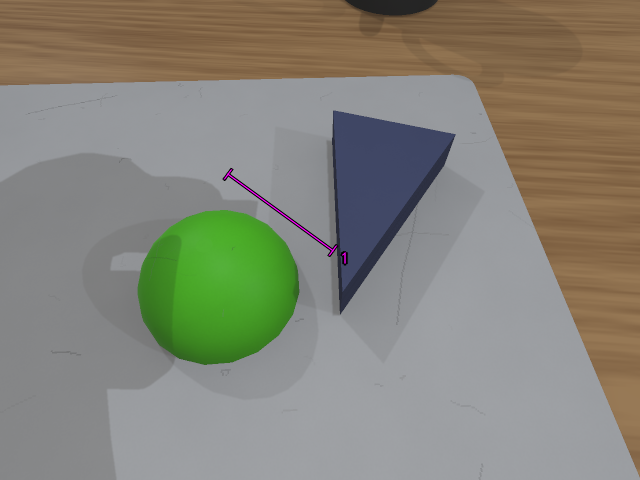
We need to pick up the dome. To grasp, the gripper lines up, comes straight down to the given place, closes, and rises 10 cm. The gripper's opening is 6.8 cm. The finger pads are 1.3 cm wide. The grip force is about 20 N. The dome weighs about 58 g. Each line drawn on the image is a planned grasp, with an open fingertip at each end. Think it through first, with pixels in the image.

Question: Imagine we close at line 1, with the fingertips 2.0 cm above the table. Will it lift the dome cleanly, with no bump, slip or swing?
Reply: Open fingertips: (228, 174) and (332, 250)
Way in: a finger hits the triangular block at (341, 266).
Answer: No
